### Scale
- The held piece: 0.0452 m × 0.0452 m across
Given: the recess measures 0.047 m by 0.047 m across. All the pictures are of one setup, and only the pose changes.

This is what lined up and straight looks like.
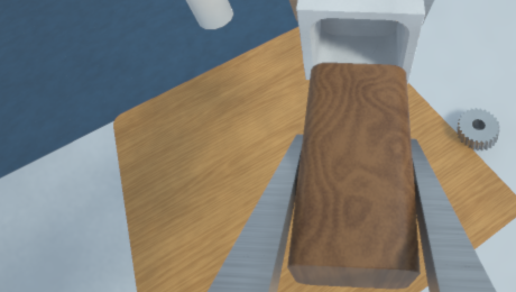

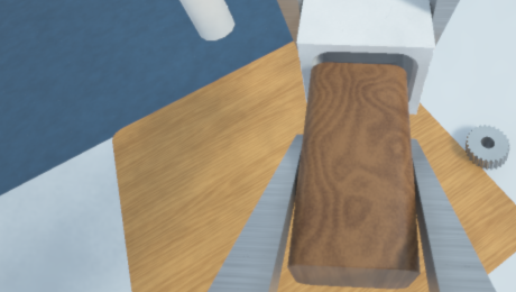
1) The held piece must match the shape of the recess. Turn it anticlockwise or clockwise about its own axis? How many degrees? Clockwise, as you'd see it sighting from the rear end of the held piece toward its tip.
anticlockwise, 1°

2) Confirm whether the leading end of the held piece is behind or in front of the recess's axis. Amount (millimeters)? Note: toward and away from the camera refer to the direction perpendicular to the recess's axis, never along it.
behind, 0.2 mm

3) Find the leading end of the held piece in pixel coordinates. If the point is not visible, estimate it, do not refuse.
[357, 89]

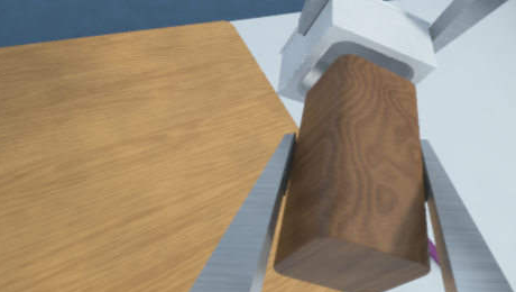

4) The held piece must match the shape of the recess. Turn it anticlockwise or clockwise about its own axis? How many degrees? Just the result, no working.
0°

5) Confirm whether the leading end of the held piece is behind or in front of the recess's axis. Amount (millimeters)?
in front, 1.6 mm

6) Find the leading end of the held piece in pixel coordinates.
[359, 93]

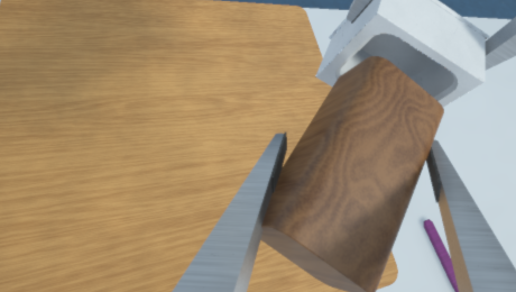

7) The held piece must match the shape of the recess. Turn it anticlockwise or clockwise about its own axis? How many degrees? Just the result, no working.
anticlockwise, 3°

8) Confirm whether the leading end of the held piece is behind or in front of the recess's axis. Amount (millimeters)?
behind, 2.7 mm

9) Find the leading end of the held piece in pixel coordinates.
[387, 95]

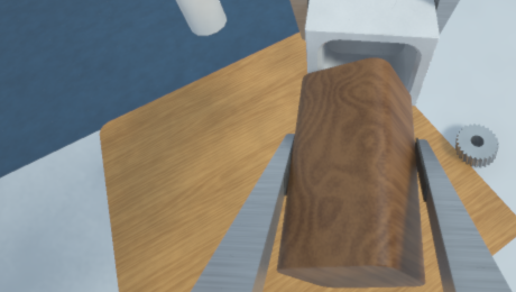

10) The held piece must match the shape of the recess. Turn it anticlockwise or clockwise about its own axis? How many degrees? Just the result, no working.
clockwise, 28°

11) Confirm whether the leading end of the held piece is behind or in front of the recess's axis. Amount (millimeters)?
in front, 0.2 mm

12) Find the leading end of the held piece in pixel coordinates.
[358, 89]

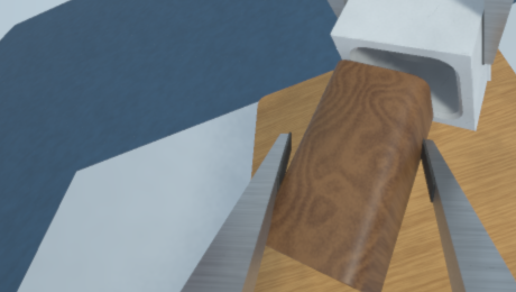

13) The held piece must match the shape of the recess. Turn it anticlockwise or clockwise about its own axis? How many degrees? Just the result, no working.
anticlockwise, 3°

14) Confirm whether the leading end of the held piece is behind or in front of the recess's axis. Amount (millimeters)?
behind, 8.3 mm

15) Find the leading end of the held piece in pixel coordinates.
[386, 90]

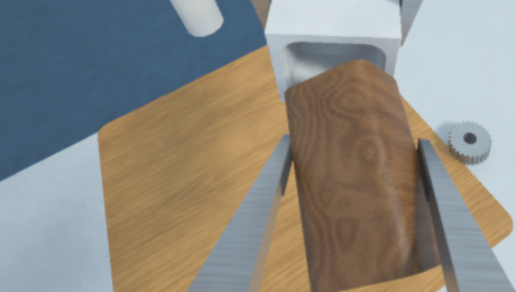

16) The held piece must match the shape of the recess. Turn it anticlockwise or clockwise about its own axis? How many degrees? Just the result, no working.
clockwise, 31°

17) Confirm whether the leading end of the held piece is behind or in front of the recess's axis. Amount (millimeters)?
in front, 2.9 mm

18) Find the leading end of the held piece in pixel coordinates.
[342, 87]

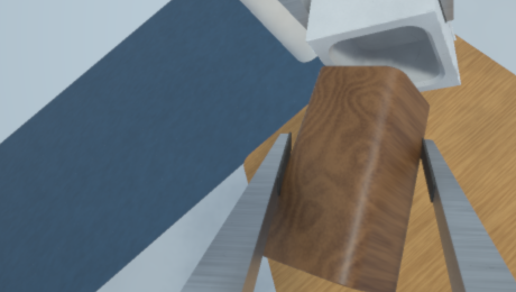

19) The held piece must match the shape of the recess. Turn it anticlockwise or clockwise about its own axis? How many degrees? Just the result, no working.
clockwise, 5°

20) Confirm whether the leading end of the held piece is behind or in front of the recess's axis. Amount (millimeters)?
behind, 2.3 mm

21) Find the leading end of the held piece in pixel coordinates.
[375, 88]
